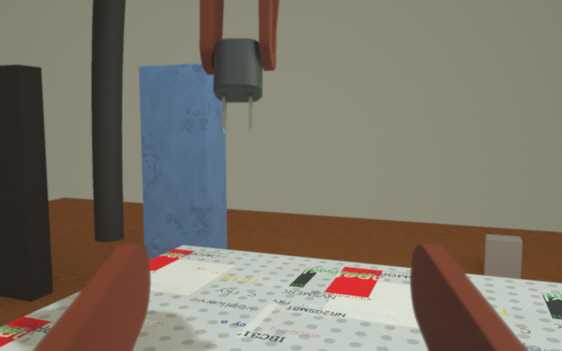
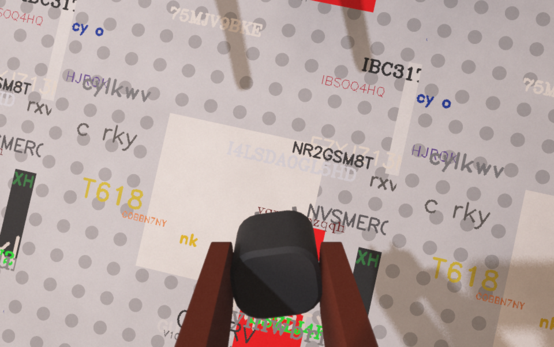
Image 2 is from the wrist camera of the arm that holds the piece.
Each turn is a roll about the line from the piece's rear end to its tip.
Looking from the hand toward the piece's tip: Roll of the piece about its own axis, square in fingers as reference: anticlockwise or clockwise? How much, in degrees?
8° anticlockwise
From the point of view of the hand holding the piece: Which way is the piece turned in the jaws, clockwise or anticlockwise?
Anticlockwise
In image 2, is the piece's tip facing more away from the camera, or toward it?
Away
